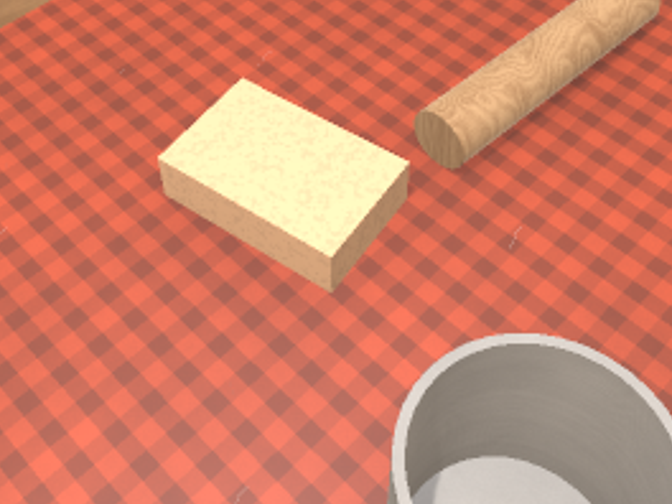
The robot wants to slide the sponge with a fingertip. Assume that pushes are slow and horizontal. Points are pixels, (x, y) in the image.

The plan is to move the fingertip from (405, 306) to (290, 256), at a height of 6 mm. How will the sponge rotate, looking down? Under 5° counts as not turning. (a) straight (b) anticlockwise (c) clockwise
c
